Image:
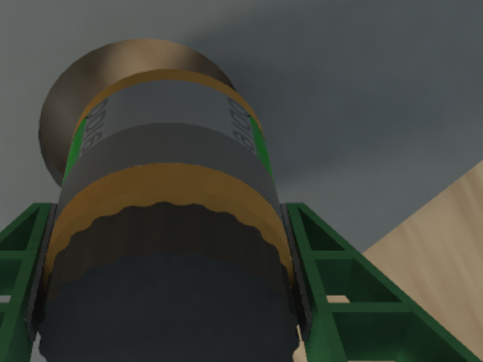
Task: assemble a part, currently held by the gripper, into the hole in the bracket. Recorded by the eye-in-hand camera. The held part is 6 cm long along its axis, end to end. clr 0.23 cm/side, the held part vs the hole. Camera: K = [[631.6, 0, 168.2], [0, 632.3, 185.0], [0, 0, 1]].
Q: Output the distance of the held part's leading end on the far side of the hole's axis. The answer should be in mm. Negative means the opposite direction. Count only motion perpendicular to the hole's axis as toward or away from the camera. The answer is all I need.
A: 2.6
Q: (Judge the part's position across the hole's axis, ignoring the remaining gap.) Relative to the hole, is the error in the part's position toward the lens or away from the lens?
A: Away from the lens
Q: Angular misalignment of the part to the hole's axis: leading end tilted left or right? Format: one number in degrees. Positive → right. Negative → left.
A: 5
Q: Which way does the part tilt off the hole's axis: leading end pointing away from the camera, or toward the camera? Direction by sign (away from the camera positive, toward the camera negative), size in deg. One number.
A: -3
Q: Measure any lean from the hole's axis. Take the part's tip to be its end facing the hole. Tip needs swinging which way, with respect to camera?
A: Away from the camera.
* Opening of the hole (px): [143, 137]
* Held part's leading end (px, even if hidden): [168, 151]
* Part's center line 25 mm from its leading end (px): [168, 216]
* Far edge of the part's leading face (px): [177, 218]
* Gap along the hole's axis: 4.3 mm
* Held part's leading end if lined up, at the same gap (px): [144, 146]
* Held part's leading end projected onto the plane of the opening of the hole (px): [167, 143]
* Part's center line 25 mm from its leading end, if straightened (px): [178, 210]
